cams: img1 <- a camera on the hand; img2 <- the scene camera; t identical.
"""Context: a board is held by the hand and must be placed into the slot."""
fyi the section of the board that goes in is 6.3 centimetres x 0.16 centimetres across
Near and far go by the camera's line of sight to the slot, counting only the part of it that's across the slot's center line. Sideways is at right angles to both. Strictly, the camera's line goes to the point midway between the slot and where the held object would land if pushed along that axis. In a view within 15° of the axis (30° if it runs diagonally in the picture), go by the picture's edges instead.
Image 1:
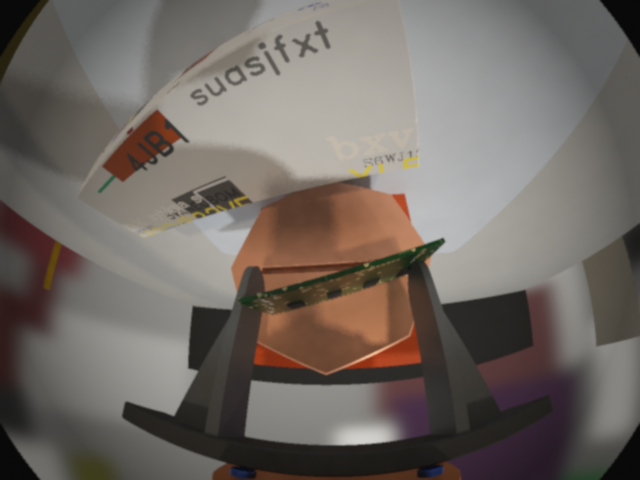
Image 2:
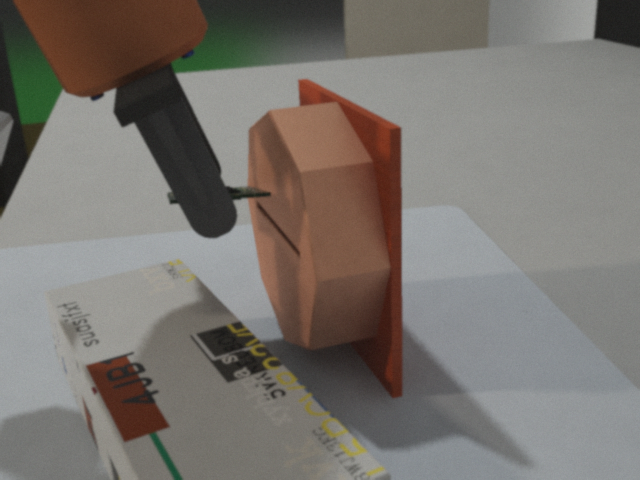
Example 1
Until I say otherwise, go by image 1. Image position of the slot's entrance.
[325, 267]

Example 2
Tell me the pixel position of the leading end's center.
[344, 294]

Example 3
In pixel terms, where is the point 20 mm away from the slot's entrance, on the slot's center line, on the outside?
[317, 250]

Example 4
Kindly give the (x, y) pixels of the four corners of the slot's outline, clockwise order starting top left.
[261, 267], [395, 258], [396, 265], [261, 273]

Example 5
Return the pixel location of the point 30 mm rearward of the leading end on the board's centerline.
[346, 277]

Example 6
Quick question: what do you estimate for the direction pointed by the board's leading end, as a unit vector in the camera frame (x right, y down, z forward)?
[0.07, 0.40, 0.92]

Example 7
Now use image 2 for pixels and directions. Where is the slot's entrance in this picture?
[276, 227]

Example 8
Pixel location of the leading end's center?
[259, 190]

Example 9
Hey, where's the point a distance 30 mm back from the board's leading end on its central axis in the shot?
[185, 196]

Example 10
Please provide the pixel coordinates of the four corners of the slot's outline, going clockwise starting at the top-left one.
[256, 200], [299, 252], [300, 260], [256, 207]

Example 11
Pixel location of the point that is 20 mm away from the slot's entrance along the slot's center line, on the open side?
[228, 235]

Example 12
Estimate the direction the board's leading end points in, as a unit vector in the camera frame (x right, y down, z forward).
[0.97, -0.09, 0.20]

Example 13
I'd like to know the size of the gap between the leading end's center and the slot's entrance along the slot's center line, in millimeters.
3.7 mm

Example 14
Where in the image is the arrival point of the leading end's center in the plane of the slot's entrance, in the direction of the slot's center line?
[268, 189]

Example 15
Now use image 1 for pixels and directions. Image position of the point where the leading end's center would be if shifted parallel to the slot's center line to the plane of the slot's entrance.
[344, 296]

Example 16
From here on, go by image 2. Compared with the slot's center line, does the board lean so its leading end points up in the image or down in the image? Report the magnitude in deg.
down, 4 deg

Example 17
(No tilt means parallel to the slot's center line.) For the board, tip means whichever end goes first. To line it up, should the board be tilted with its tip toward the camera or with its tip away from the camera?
Tilt it 5° with its tip away from the camera.

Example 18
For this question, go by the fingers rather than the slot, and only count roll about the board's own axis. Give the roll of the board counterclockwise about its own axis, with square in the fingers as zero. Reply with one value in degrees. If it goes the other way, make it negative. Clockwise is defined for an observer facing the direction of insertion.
15

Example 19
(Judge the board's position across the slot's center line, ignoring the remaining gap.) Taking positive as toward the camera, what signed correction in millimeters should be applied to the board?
+2.8 mm

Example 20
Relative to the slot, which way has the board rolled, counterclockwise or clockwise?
counterclockwise

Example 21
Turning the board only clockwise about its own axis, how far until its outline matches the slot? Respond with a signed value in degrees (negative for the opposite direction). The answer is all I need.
15

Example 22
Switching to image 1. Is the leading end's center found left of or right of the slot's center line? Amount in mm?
right, 2.2 mm
